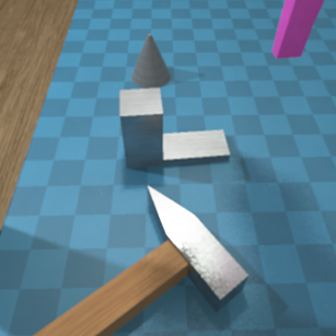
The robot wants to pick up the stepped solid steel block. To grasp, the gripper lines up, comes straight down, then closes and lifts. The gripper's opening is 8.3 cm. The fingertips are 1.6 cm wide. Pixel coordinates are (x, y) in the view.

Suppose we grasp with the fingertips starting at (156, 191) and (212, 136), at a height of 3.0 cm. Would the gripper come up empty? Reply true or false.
true
